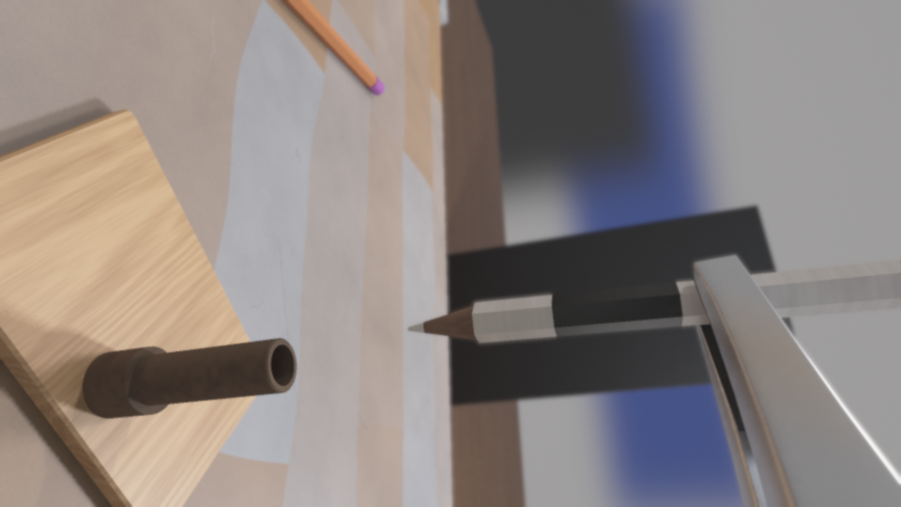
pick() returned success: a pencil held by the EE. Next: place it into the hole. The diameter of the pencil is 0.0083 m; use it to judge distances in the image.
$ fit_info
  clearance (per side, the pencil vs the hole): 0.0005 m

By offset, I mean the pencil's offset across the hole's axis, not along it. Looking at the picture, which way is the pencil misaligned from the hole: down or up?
Up
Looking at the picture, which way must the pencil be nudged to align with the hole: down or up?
Down
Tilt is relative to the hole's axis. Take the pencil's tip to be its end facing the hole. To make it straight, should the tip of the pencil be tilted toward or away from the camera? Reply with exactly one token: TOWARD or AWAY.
AWAY
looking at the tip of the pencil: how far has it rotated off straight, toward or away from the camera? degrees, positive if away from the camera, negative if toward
-2°
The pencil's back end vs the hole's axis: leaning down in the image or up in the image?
down
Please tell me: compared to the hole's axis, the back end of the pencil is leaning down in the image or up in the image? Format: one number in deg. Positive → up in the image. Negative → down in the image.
-2
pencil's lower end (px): (408, 329)
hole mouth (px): (283, 365)
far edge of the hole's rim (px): (294, 363)
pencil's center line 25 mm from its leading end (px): (526, 318)
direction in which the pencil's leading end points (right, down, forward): [-0.96, 0.12, 0.25]
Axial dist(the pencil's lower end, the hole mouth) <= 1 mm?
no
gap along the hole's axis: 31 mm
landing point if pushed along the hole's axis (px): (281, 344)
